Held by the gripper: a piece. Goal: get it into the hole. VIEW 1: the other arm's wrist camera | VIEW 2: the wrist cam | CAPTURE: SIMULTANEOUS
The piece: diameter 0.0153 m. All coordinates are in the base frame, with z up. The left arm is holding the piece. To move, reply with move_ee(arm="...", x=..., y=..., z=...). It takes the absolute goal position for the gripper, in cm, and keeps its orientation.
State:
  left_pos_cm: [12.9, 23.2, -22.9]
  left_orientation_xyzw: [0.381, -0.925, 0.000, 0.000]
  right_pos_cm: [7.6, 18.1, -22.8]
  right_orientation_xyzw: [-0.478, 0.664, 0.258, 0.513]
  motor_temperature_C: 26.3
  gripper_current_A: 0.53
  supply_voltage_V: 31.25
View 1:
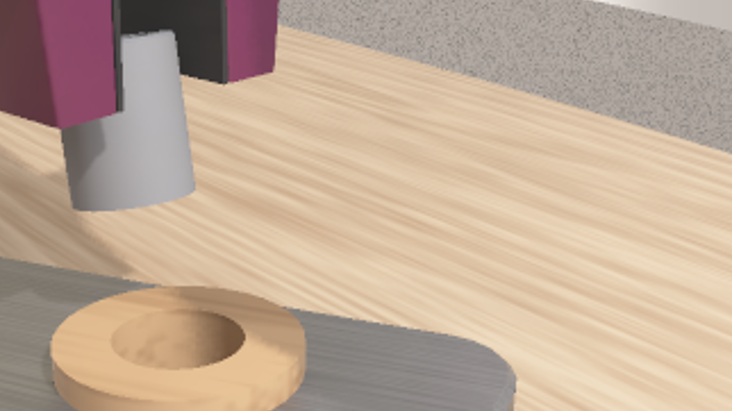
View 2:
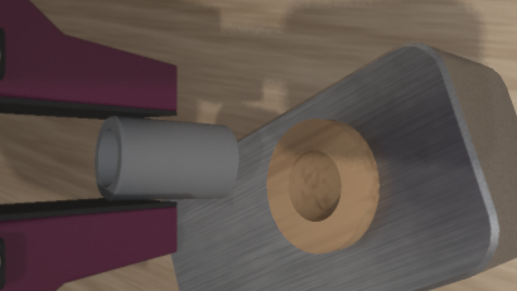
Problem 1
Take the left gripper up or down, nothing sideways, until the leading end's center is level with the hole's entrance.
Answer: move_ee(arm="left", x=12.9, y=23.2, z=-24.2)
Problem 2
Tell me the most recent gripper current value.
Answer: 0.53 A
